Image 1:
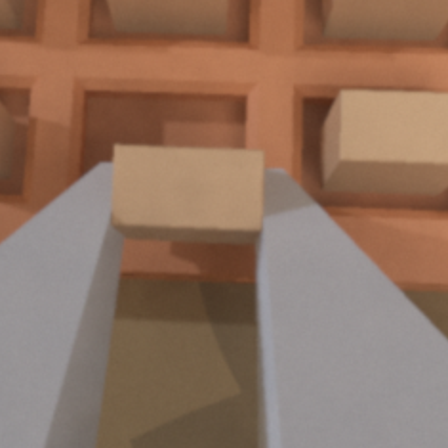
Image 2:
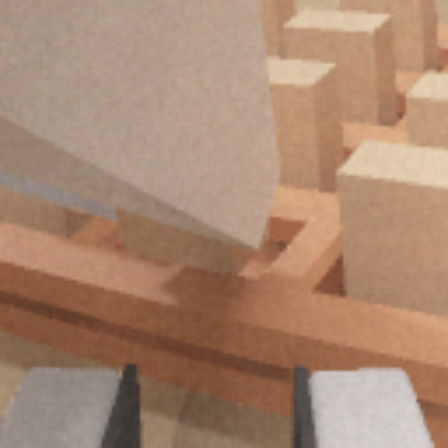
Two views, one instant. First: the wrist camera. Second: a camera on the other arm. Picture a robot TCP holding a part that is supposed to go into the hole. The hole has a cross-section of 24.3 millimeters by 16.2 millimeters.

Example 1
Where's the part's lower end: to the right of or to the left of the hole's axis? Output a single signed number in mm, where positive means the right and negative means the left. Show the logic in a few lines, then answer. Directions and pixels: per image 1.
Lower end at (192, 208), hole at (162, 143)
Gap along the axis ≈ 3.6 mm
Pushed straight in, it lands at (192, 212)
Its miss has a component of 29.6 px to the right
Scale that way ≈ 6.97 px/mm
Offset = 29.6 / 6.97 = 4.2 mm
Answer: 4.2

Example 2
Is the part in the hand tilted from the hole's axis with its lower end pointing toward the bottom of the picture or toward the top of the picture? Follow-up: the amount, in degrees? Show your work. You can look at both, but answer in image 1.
Lower end at (192, 208)
20 mm back along its center line: (188, 191)
If it were straight, that would be at (188, 183)
The difference has a component of 8.0 px toward the bottom of the picture
At about 8.4 px/mm, that's 8.0 / 8.4 = 1.0 mm
Its tail end leans asin(1.0 / 20) = 3° that way, so its lower end points toward the top of the picture
Answer: Up, 3°

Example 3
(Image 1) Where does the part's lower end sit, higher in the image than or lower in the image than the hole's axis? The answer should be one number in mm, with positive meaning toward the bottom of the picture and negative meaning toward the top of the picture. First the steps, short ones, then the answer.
Lower end at (192, 208), hole at (162, 143)
Gap along the axis ≈ 3.6 mm
Pushed straight in, it lands at (192, 212)
Its miss has a component of 69.1 px toward the bottom of the picture
Scale that way ≈ 6.89 px/mm
Offset = 69.1 / 6.89 = 10.0 mm
Answer: 10.0
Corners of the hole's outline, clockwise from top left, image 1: (83, 86), (248, 92), (245, 202), (75, 195)
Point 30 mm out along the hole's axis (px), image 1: (149, 86)
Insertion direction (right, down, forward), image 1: [0.05, 0.22, 0.97]
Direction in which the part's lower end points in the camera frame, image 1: [0.05, 0.17, 0.98]
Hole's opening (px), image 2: (208, 227)
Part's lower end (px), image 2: (197, 246)
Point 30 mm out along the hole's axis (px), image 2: (178, 32)
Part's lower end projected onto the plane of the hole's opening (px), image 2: (201, 269)

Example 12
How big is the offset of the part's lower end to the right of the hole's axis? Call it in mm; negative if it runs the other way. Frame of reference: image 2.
-2.0

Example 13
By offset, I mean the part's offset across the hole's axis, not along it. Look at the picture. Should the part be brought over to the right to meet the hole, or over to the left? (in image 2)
right
